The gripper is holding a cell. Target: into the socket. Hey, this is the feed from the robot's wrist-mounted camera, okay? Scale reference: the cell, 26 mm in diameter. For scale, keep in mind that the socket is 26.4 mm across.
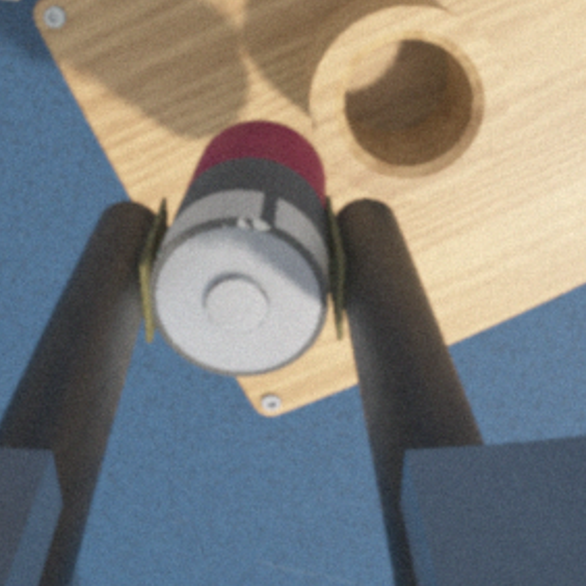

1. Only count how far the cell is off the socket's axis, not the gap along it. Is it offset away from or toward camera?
Away
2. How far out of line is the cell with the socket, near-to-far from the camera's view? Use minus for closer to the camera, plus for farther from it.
+7.9 mm
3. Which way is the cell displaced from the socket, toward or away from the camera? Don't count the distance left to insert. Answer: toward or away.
away
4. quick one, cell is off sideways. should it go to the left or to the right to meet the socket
to the right
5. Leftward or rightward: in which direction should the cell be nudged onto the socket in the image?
Rightward
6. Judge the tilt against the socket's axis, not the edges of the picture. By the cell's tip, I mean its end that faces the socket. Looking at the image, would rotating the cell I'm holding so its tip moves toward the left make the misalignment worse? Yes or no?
No
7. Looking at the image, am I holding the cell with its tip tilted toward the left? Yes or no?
No
